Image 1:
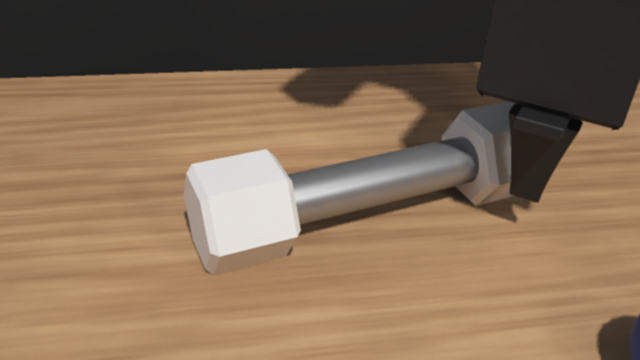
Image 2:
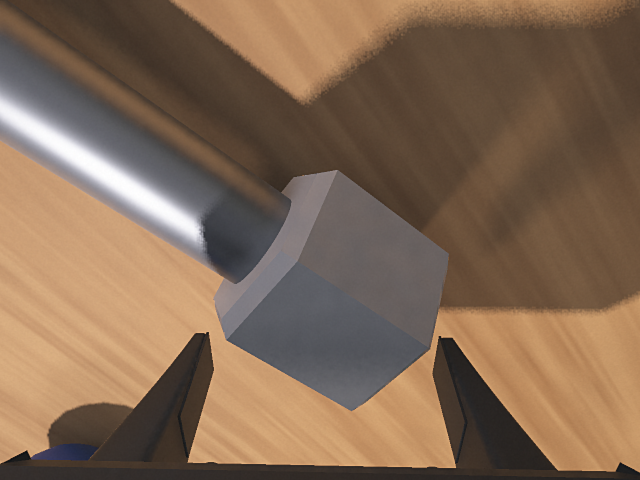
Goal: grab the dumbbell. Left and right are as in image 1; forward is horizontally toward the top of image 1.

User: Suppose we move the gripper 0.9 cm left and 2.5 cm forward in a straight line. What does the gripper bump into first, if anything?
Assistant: The dumbbell
